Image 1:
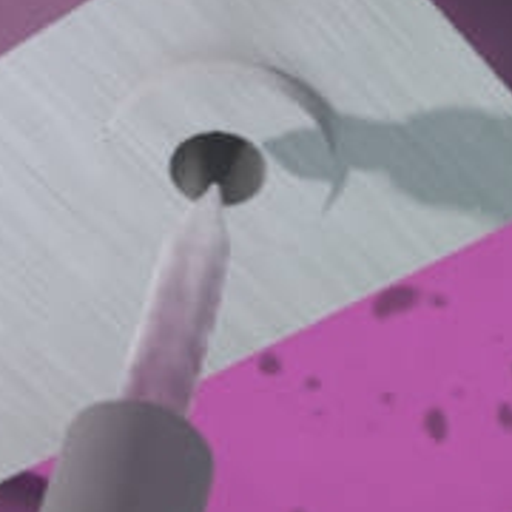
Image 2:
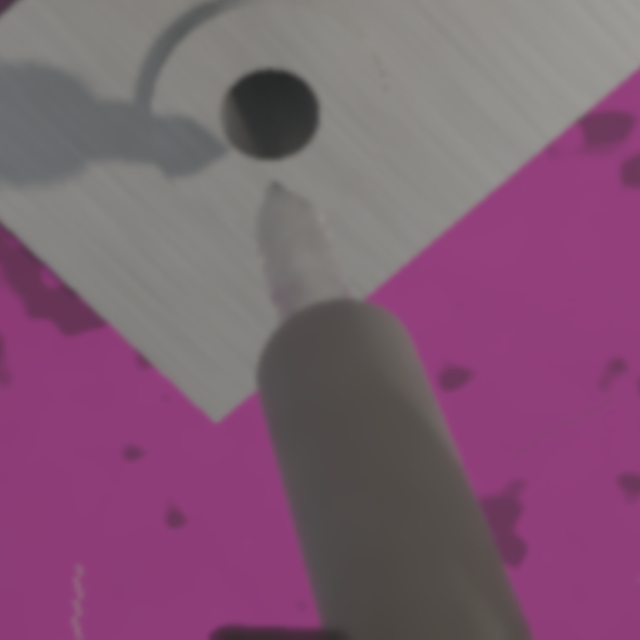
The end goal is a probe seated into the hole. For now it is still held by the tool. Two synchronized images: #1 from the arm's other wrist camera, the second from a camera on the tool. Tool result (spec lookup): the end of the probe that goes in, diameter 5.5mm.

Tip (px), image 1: (215,188)
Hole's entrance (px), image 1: (217,169)
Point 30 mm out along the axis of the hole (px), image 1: (198,423)
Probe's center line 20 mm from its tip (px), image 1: (167,354)
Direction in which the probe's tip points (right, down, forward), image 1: [0.27, -0.58, 0.77]
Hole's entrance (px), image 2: (270,114)
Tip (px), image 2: (272,184)
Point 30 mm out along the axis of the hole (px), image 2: (275,284)
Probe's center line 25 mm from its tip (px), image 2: (323,332)
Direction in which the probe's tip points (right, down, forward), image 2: [-0.21, -0.24, 0.95]
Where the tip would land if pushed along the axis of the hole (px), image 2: (271,151)
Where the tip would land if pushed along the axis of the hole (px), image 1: (219,139)
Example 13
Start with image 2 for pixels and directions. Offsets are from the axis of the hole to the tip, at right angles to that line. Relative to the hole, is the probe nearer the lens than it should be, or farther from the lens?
Farther
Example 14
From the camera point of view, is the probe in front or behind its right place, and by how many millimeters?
Behind, 3 mm
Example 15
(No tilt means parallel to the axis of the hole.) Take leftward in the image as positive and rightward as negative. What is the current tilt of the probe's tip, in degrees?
7.4°
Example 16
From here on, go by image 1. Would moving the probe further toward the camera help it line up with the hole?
No
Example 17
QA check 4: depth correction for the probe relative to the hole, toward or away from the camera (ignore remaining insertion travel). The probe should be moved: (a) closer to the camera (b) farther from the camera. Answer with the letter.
b
